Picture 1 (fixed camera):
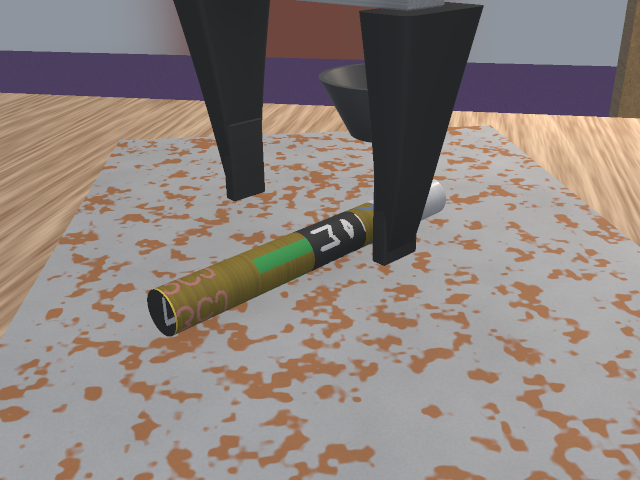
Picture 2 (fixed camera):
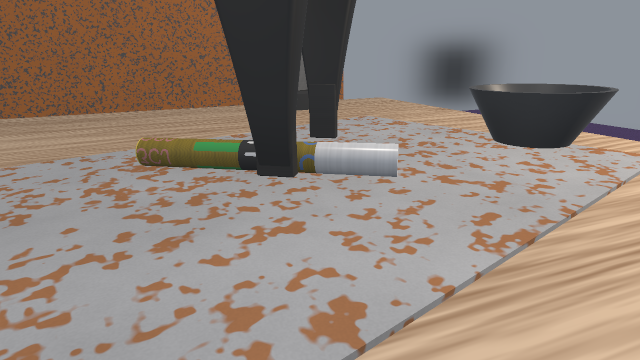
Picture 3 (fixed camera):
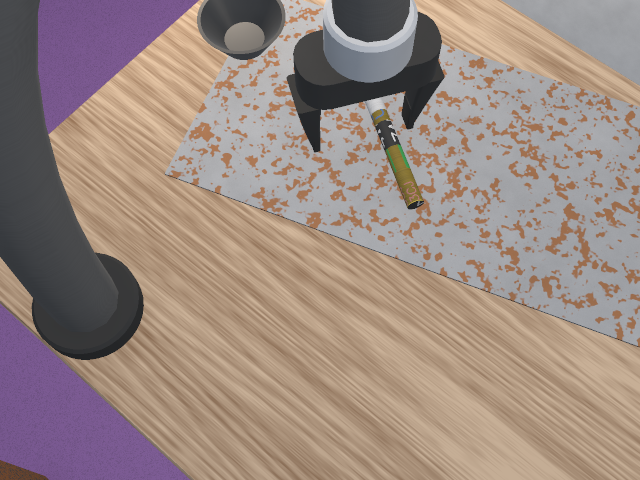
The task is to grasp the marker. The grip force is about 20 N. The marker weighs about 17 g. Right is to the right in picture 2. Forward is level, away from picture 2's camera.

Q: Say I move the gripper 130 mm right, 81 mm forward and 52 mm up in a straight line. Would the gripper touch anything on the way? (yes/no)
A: yes
